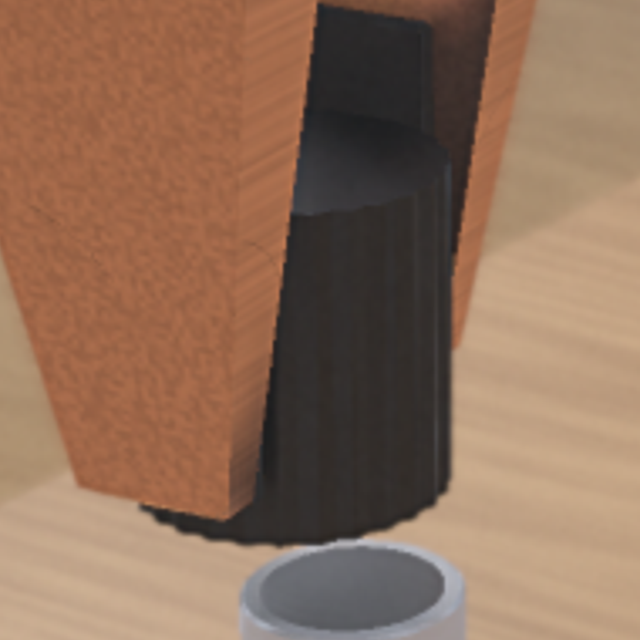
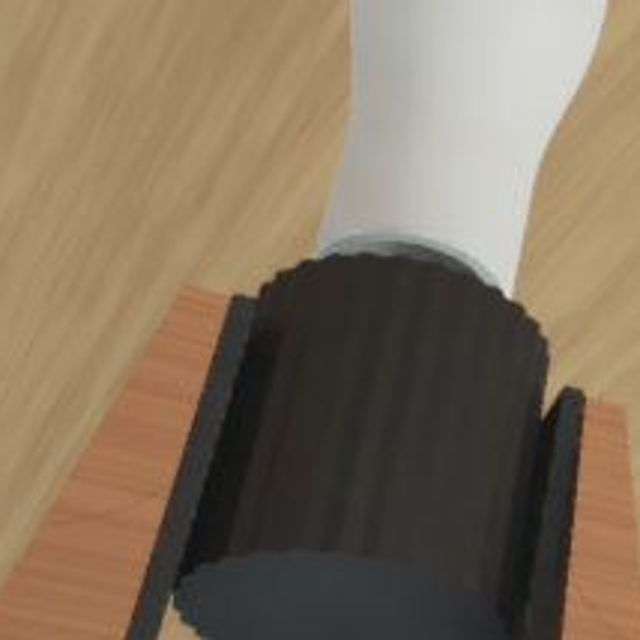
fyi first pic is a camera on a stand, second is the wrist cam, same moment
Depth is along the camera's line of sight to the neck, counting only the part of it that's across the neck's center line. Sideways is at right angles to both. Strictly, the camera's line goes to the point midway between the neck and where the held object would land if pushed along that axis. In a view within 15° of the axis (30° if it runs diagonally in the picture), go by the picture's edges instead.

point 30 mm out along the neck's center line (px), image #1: (341, 178)
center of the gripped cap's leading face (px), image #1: (293, 479)
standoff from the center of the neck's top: 7.4 mm
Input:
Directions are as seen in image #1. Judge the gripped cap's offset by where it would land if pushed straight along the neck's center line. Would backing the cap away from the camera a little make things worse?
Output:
Yes
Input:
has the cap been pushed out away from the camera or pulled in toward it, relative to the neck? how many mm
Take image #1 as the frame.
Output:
pushed out away from the camera, 2.1 mm
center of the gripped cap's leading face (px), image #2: (403, 339)
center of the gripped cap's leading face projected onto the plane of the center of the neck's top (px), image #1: (296, 576)
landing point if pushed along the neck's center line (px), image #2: (422, 260)
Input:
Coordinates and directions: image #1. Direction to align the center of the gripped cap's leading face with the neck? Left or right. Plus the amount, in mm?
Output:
right, 3.7 mm
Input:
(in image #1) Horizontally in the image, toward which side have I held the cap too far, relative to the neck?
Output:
The left.
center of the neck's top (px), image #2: (410, 289)
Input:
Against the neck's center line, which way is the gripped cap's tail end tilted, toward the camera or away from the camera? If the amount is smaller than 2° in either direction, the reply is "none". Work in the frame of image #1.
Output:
none
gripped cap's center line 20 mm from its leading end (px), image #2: (352, 582)
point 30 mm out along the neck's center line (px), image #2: (327, 639)
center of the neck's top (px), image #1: (353, 587)
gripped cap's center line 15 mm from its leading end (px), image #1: (288, 273)
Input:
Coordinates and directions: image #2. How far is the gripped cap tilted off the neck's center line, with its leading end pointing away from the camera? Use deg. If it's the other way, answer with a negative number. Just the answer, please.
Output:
0
